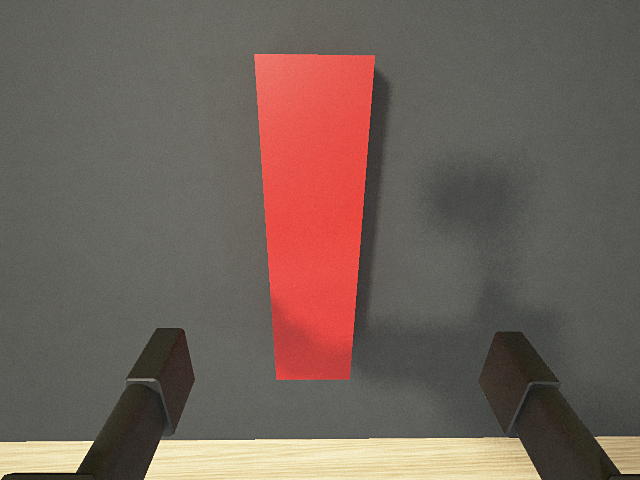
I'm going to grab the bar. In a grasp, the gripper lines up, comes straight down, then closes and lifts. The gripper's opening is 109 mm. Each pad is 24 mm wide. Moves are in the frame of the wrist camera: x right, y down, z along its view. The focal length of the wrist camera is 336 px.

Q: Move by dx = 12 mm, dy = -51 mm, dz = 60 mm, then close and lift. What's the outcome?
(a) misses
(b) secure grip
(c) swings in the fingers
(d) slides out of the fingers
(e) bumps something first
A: b
